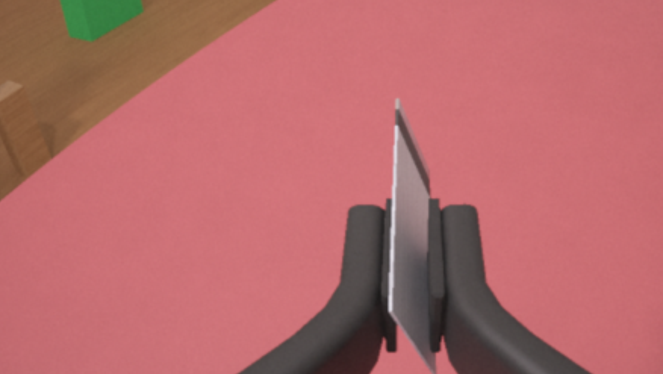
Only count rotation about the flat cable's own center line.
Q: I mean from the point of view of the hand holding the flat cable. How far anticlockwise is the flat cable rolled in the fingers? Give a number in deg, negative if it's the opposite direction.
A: 18.7
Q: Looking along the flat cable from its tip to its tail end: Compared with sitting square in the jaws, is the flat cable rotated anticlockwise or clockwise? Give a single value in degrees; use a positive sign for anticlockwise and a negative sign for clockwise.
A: -18.7
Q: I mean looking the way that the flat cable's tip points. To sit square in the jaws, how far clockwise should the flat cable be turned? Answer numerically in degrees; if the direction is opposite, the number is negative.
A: 18.7
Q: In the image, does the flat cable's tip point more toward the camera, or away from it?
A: Away
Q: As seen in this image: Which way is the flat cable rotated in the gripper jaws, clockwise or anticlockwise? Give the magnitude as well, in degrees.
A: 18.7 degrees anticlockwise
